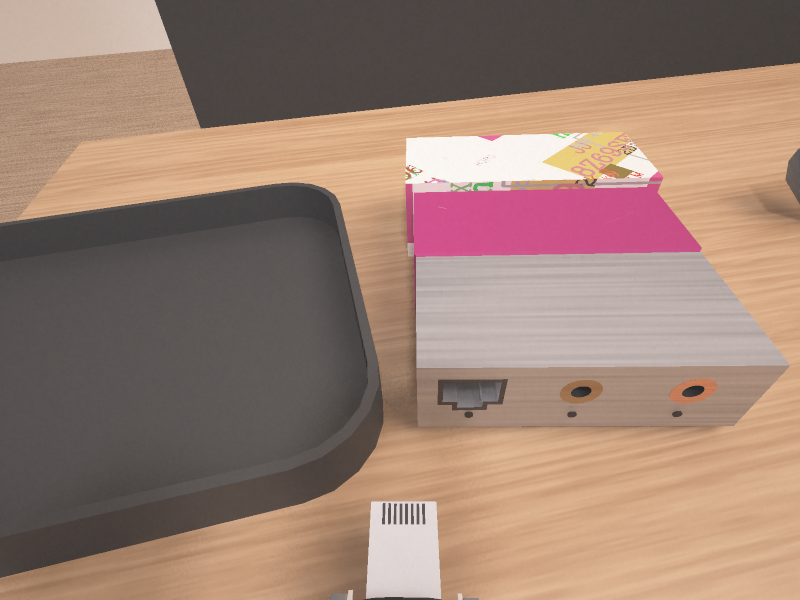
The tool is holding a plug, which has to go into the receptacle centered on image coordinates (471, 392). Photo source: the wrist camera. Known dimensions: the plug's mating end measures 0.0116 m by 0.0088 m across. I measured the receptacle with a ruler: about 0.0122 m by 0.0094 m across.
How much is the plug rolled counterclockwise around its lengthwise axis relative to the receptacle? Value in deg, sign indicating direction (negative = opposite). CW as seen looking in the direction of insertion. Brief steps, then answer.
Across its leading end, its midline runs from (372, 507) to (435, 507)
Matched to the receptacle, that would run from (372, 508) to (435, 507)
So it's rolled about 2° clockwise
Final answer: -2
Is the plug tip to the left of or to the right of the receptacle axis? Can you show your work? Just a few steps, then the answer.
Leading end at (403, 507), receptacle at (471, 392)
Gap along the axis ≈ 22.8 mm
Pushed straight in, it lands at (405, 401)
Its miss has a component of 66.3 px left
Scale that way ≈ 4.58 px/mm
Offset = 66.3 / 4.58 = 14.5 mm
Final answer: left
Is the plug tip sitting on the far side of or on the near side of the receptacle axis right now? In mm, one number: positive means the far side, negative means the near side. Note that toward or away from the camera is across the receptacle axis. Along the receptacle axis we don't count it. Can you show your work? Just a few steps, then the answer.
Leading end at (403, 507), receptacle at (471, 392)
Gap along the axis ≈ 22.8 mm
Pushed straight in, it lands at (405, 401)
Its miss has a component of 6.7 px to the far side
Scale that way ≈ 2.6 px/mm
Offset = 6.7 / 2.6 = 2.6 mm
Final answer: 2.6
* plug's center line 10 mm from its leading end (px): (403, 569)
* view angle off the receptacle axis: 56°
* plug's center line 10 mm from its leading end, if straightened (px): (402, 569)
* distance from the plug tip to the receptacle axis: 14.7 mm
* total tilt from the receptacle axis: 1°
